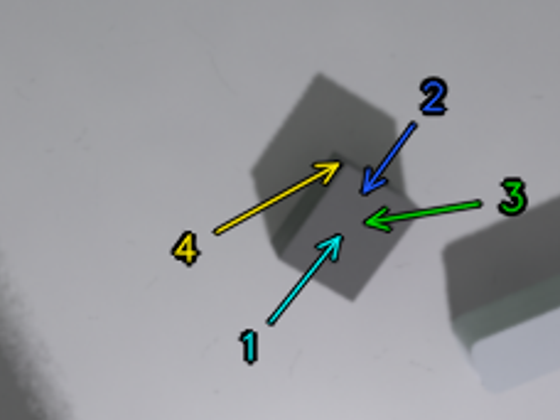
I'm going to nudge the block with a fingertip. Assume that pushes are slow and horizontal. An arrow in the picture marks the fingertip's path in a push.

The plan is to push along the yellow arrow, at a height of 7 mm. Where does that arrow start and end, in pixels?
From (216, 231) to (337, 164)

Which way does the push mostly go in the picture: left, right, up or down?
right

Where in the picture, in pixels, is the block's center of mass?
(343, 226)

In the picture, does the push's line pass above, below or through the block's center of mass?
Above it

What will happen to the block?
It slides, and turns clockwise by about 15° (seen from above).
